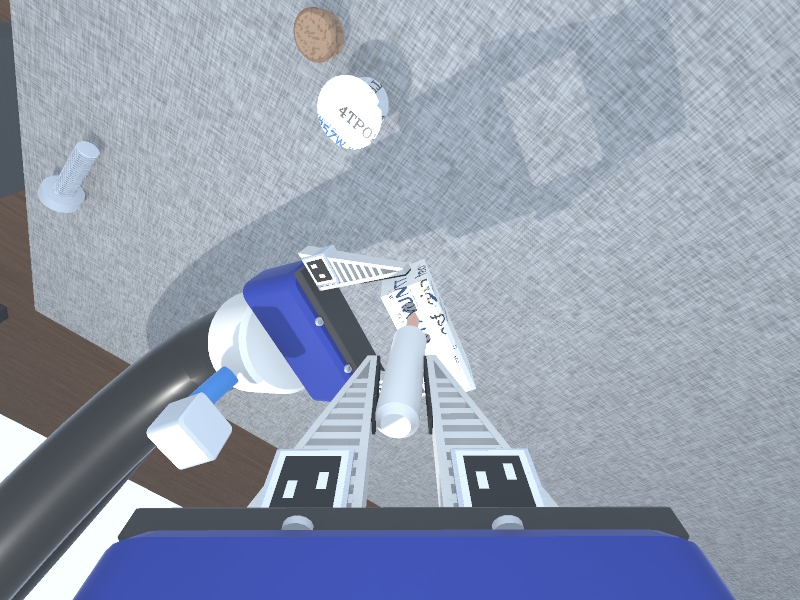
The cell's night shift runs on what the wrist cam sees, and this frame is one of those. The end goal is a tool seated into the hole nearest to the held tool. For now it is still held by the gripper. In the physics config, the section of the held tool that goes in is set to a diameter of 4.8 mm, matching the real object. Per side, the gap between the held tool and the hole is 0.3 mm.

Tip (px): (414, 312)
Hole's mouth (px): (409, 308)
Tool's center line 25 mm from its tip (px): (409, 343)
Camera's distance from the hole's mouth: 16.2 cm
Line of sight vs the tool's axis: 26°
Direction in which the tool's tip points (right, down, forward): [0.11, -0.40, 0.91]
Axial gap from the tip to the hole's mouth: 5 mm
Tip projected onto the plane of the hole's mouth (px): (414, 307)
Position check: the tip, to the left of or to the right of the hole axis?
Right
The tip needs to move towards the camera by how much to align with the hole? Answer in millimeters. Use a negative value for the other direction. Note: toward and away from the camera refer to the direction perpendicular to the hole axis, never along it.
-1
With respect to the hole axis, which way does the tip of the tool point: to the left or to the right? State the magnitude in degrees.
6° right
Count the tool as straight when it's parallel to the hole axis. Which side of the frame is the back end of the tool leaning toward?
Left
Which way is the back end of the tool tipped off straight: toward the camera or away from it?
The back end is tipped toward the camera.
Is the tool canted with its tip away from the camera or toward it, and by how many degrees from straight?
Tip away from the camera, 2°
